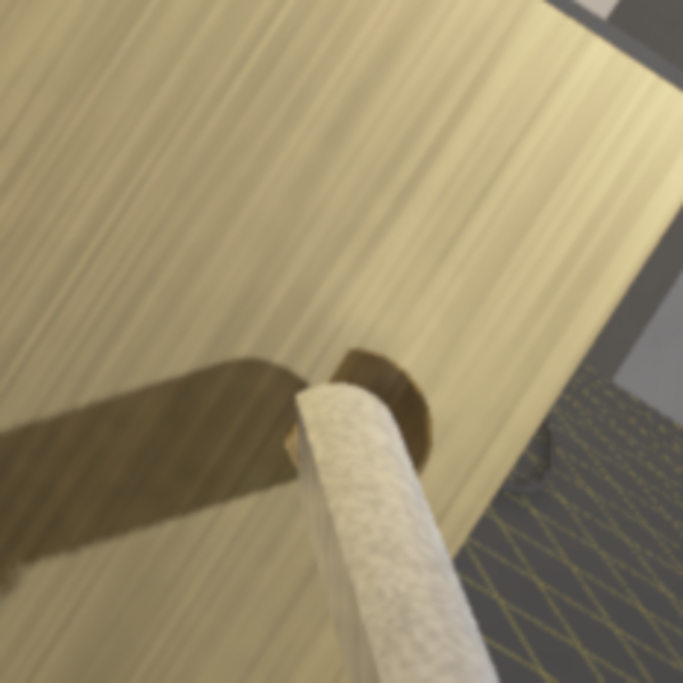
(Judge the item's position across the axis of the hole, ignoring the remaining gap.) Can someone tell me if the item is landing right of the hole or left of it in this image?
It's landing left of it.
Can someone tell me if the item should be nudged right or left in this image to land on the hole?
It should be nudged right.
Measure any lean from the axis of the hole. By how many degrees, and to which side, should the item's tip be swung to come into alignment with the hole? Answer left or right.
7.4 degrees, right
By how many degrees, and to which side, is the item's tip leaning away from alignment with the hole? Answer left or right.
7.4 degrees, left
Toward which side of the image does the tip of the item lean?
Left
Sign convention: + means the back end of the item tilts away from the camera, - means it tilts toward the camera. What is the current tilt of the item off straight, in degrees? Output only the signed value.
+11.5
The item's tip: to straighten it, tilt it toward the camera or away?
Away, by 11.5°.
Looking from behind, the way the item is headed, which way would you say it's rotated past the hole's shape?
Counterclockwise.
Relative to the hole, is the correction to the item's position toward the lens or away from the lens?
Away from the lens
